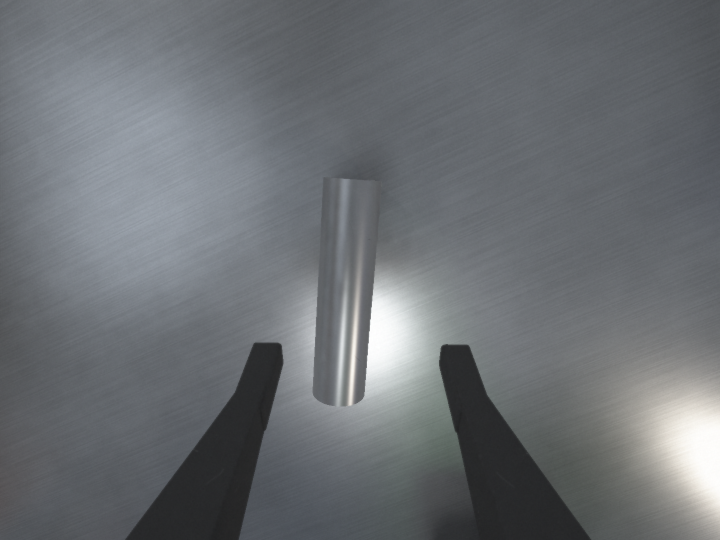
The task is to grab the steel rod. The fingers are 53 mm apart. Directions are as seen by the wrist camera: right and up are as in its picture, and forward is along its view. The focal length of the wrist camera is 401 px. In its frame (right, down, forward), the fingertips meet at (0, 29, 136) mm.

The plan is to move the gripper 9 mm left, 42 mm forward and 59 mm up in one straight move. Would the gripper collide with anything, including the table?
No

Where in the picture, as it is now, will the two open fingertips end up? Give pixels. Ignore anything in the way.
(280, 200) and (399, 201)

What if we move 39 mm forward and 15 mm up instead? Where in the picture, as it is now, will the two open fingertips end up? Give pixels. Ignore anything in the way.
(300, 300) and (421, 301)

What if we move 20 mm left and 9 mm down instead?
(222, 380) and (378, 382)
